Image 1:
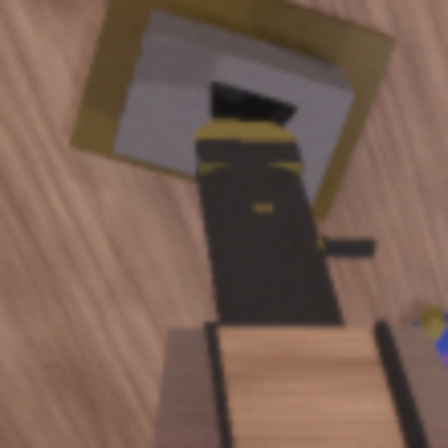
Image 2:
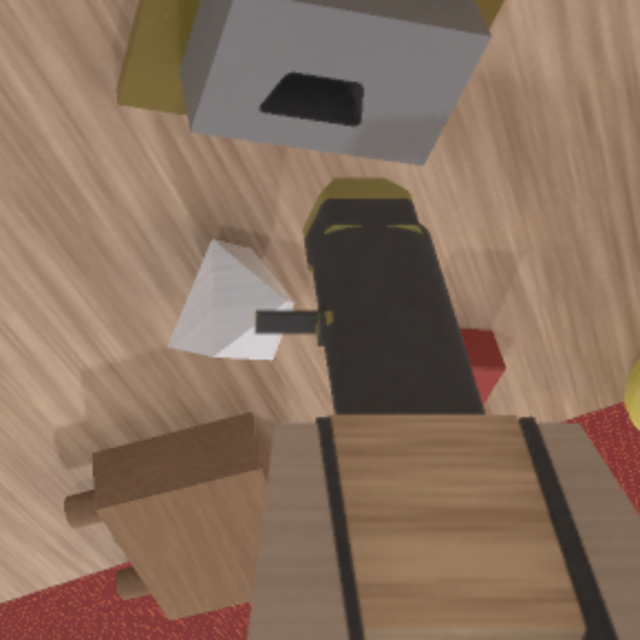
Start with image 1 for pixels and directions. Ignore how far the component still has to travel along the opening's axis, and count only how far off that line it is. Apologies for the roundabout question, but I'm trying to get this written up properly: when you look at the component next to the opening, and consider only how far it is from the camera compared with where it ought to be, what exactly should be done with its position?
Move it farther from the camera
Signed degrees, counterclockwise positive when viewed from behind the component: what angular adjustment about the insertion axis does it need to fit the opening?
-14
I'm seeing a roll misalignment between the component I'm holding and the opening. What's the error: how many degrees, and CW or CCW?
14° CCW
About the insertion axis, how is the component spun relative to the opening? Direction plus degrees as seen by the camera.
CCW 14°
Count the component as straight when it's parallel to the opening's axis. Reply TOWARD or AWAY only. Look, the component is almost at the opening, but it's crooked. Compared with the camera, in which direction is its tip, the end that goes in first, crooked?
TOWARD
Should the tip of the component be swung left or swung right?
It should be swung right.
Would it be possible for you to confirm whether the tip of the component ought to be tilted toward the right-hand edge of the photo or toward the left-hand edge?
It ought to be tilted toward the right-hand edge.
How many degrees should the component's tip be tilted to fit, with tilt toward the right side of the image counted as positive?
4°
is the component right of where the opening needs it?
no
